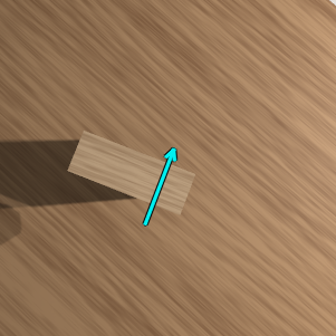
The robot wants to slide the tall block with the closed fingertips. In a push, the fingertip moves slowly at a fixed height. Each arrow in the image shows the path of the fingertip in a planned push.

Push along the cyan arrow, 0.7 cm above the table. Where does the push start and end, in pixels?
From (145, 223) to (173, 149)

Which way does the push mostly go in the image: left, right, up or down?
up

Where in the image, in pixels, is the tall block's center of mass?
(134, 169)

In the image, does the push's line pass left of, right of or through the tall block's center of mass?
Right of it

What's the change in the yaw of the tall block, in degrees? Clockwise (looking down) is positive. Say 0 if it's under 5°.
-52
